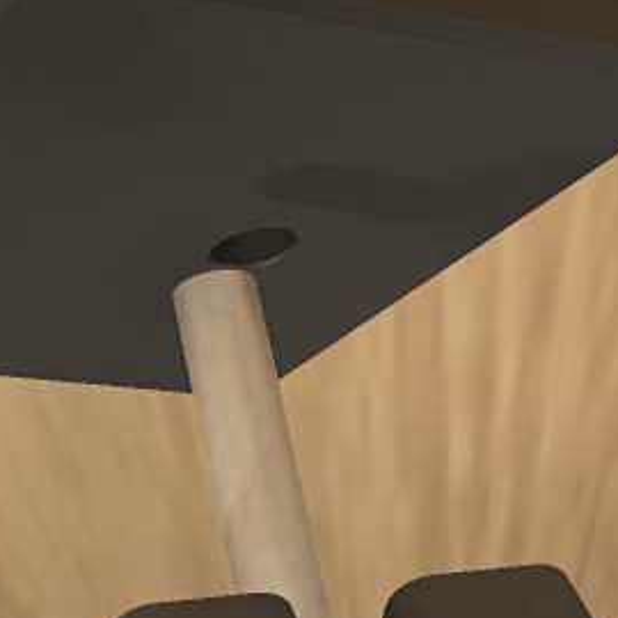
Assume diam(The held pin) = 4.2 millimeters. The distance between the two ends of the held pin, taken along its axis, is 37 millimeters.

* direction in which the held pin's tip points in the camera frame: [-0.11, -0.91, 0.41]
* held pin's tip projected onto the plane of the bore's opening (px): (186, 163)
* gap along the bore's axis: 7 mm
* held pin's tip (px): (211, 276)
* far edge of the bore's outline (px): (257, 266)
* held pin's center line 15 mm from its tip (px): (272, 553)
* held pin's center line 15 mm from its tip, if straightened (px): (272, 553)
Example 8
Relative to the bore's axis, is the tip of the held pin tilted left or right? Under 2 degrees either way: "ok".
ok
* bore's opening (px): (253, 249)
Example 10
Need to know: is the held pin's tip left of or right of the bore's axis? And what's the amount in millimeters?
left, 2 mm
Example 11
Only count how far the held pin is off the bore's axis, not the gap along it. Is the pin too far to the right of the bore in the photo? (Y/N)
N
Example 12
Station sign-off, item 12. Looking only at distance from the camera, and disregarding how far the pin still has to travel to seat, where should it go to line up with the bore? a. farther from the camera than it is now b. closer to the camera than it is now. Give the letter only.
a
